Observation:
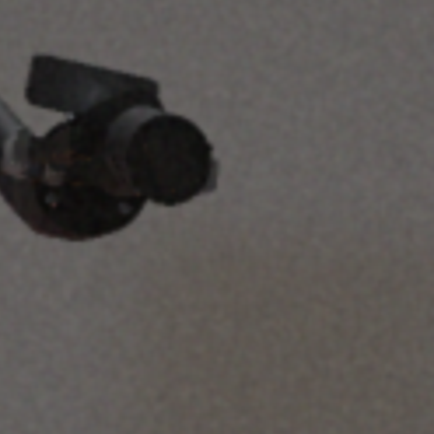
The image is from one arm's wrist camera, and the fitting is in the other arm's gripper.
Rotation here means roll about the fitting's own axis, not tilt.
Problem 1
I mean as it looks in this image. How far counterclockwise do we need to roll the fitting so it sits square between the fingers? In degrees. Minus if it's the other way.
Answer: -31
